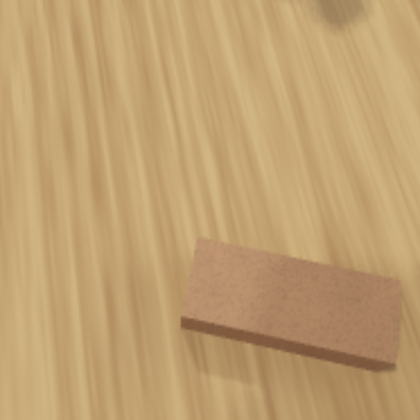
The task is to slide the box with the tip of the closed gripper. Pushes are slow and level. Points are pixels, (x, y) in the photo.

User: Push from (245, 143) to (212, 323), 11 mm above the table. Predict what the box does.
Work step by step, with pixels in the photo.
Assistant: In the photo, it goes mostly down.
The center of mass is at (287, 304).
The push's line passes left of the center of mass.
Pushing down, left of the center of mass, turns it counterclockwise.
Answer: It slides, and turns counterclockwise by about 40° (seen from above).
